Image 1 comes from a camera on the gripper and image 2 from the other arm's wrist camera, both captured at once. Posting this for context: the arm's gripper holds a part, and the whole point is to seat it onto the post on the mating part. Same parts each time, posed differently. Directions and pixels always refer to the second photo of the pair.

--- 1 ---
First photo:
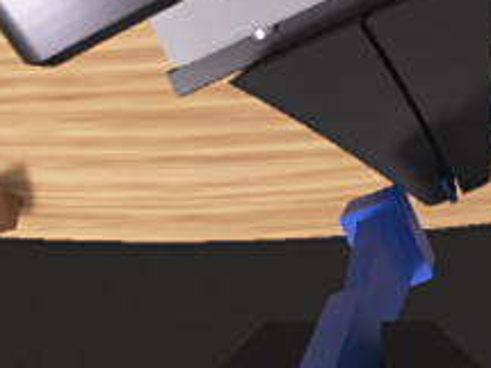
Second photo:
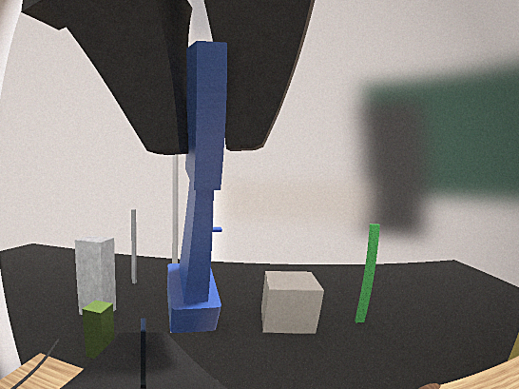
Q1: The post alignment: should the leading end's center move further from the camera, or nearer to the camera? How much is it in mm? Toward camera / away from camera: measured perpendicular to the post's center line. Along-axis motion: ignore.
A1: 2 mm nearer

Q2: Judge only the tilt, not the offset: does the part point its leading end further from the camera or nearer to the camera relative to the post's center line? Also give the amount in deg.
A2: 20° further

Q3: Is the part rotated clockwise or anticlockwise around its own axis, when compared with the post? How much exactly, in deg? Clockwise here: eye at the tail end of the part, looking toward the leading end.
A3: 1° clockwise

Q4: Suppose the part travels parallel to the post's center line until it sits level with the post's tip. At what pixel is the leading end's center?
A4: (188, 321)

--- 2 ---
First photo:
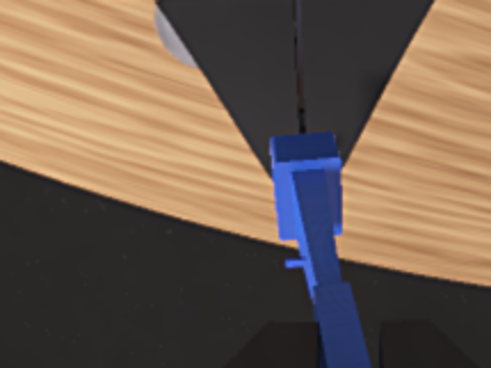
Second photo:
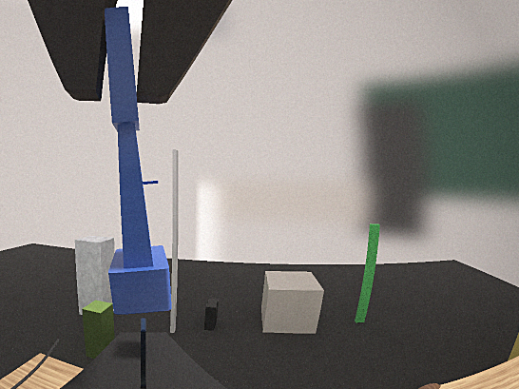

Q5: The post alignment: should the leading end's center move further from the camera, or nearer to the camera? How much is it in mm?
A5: 9 mm further

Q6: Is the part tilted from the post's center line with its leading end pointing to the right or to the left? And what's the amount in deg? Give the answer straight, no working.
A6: 5° right

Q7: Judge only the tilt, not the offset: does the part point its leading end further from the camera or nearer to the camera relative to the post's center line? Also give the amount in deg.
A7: 0°

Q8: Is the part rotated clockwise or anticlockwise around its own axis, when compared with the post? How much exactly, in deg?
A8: 0°

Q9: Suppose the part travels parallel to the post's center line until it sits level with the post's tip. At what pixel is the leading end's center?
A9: (142, 342)

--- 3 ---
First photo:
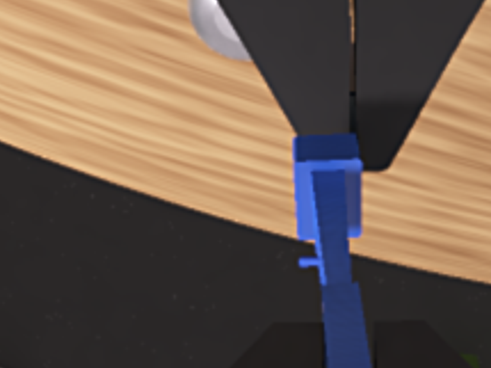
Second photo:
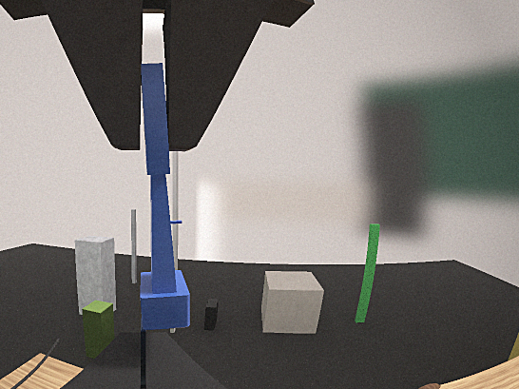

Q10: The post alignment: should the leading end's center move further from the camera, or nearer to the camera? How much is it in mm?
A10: 1 mm nearer

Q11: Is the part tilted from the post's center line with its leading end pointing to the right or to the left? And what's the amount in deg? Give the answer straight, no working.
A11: 3° right

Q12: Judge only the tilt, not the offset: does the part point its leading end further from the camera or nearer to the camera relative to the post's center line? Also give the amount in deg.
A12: 1° further

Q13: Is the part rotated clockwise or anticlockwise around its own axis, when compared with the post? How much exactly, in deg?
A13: 0°

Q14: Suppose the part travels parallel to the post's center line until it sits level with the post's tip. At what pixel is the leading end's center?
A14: (163, 322)

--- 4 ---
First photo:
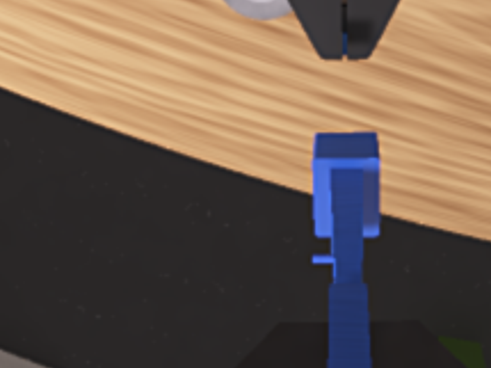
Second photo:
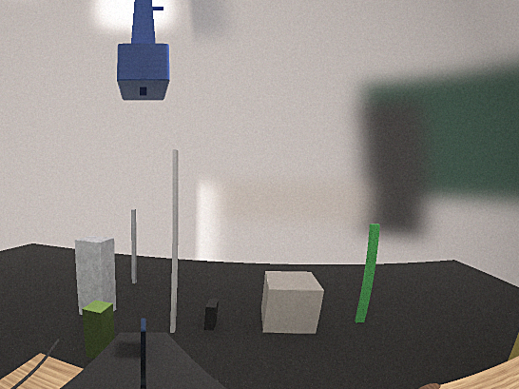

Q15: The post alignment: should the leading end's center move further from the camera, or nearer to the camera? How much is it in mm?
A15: 0 mm

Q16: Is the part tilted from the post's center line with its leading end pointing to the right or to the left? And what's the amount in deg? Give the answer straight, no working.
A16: 0°

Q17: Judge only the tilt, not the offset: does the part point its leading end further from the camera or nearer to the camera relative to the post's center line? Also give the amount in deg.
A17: 0°

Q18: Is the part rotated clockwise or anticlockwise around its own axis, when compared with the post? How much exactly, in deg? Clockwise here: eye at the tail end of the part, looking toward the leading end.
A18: 0°

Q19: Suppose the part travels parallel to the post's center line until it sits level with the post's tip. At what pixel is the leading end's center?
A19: (143, 323)

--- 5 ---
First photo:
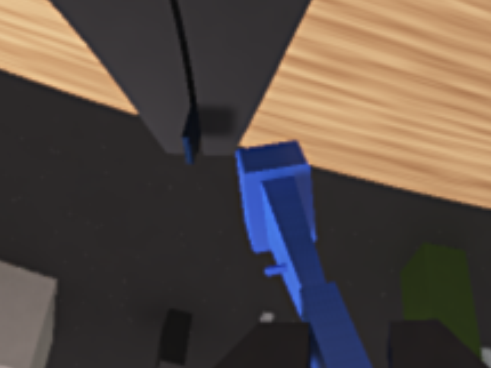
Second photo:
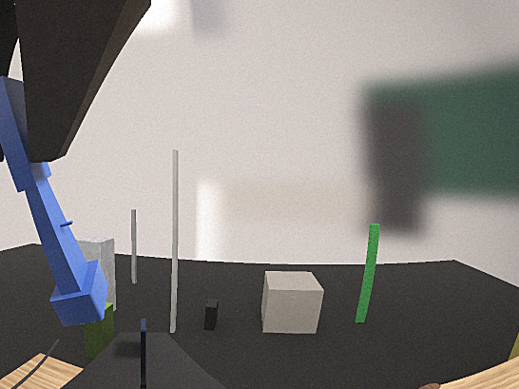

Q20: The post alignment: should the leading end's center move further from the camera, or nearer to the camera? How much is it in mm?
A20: 6 mm nearer

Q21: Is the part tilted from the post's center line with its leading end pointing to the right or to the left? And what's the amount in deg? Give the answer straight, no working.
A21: 17° right

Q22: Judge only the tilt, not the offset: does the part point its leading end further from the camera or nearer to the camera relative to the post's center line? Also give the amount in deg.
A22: 10° further

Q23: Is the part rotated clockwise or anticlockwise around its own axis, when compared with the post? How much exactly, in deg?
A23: 1° anticlockwise

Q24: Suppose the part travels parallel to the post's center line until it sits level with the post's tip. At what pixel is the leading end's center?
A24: (88, 314)

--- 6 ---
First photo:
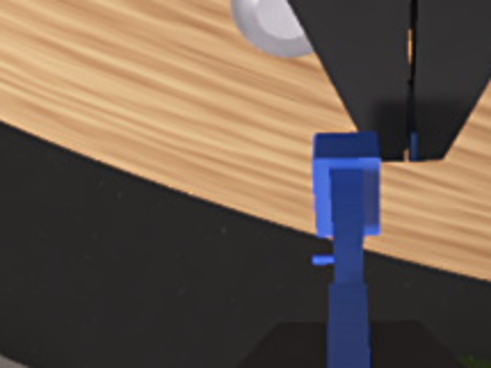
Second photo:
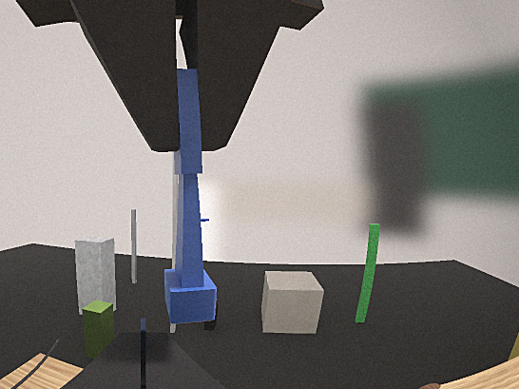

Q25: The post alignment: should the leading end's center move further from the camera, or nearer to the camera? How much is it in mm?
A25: 4 mm nearer

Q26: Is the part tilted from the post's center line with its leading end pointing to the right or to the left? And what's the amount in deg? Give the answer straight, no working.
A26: 2° right

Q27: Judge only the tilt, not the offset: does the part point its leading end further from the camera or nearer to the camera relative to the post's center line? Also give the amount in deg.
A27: 0°

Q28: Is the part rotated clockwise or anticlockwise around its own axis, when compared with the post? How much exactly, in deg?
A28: 1° anticlockwise

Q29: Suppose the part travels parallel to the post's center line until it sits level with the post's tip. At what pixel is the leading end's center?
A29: (187, 317)
